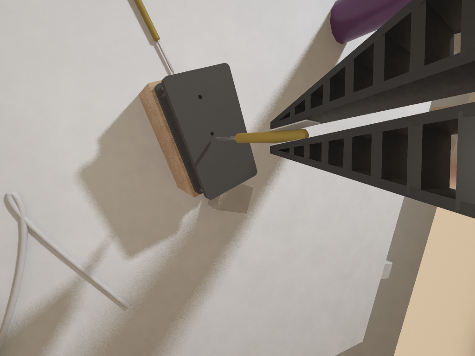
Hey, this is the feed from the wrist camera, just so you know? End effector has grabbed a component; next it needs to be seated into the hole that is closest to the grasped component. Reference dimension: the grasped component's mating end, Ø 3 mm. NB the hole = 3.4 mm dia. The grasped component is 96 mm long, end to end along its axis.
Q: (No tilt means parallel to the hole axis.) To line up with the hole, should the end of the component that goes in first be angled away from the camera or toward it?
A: away

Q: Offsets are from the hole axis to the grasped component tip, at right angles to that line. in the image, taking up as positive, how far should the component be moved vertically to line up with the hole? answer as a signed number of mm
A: +4.8 mm

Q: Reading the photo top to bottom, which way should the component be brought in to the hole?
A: Toward the top

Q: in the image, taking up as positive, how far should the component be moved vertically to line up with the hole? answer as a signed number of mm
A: +4.8 mm
